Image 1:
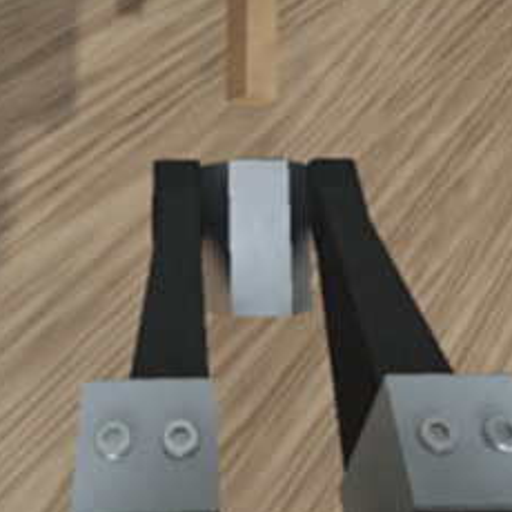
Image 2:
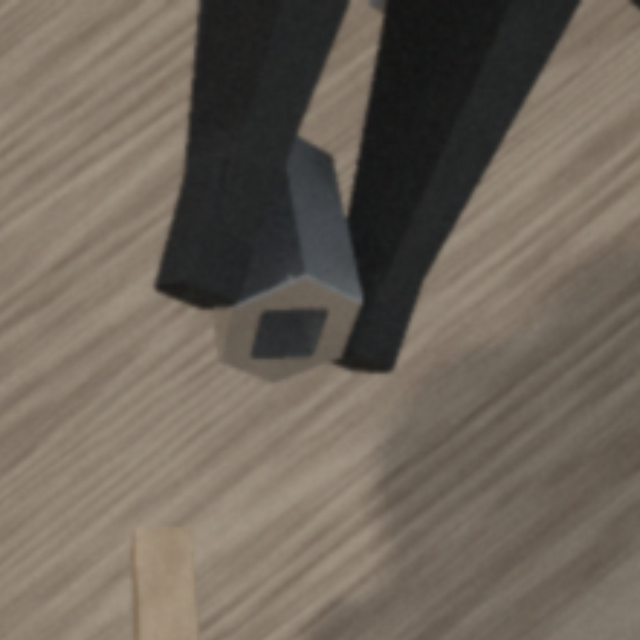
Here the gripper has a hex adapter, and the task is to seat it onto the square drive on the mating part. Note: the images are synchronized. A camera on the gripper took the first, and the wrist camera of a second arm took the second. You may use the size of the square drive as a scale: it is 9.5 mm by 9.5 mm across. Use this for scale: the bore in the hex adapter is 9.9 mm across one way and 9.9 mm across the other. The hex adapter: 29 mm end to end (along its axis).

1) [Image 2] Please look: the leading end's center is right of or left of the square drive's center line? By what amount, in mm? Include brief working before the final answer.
Leading end at (288, 334), square drive at (160, 543)
Gap along the axis ≈ 19.4 mm
Pushed straight on, it lands at (301, 444)
Its miss has a component of 148.7 px right
Scale that way ≈ 6.66 px/mm
Offset = 148.7 / 6.66 = 22.3 mm
Final answer: 22.3 mm right
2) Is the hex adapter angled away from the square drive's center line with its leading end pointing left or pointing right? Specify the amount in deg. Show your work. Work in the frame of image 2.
Leading end at (288, 334)
20 mm back along its center line: (271, 232)
If it were straight, that would be at (275, 232)
The difference has a component of 4.6 px left
At about 6.71 px/mm, that's 4.6 / 6.71 = 0.7 mm
Its back end leans asin(0.7 / 20) = 2° that way, so its leading end points right
Final answer: 2 degrees right
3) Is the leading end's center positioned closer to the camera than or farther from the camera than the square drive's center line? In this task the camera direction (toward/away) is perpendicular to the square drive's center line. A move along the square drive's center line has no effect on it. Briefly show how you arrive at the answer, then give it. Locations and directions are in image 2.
Image 2: leading end at (288, 334), square drive at (160, 543)
Image 1: leading end at (253, 163), square drive at (251, 101)
Let g be the gap along the axis, d the offset away from image 2's camera, and s the offset to the right in image 2
s ≈ 22.3 mm
In image 2 it looks 28.7 mm out along the axis: 0.86 g - 0.51 d + 0.04 s = 28.7
In image 1 it looks 0.5 mm across the axis (right is positive): -0.73 d - 0.68 s = 0.5
Solving: g = 19.6 mm, d = -21.5 mm
Final answer: Closer
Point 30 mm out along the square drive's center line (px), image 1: (250, 223)
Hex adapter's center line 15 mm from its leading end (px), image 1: (255, 239)
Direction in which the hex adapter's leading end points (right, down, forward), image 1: [-0.01, -0.99, 0.12]
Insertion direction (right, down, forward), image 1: [0.02, -0.99, 0.13]
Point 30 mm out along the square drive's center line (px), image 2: (151, 395)
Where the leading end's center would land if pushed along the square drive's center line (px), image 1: (254, 69)
